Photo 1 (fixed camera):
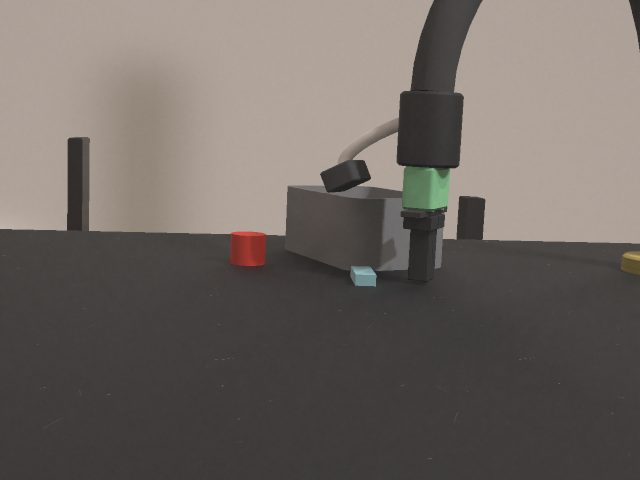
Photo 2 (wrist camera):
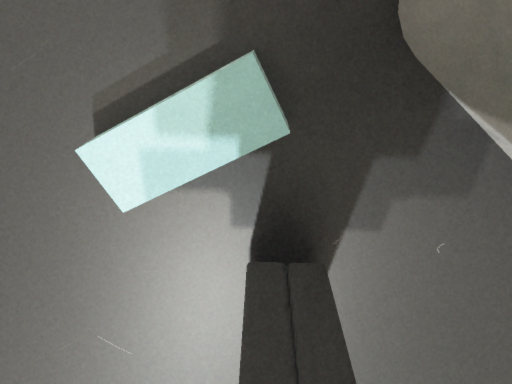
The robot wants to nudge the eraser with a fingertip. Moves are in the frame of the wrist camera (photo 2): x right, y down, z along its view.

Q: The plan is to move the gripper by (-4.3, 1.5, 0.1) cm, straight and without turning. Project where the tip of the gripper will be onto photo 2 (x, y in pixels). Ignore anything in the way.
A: (163, 327)

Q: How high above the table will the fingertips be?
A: 1.1 cm

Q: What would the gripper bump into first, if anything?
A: Nothing
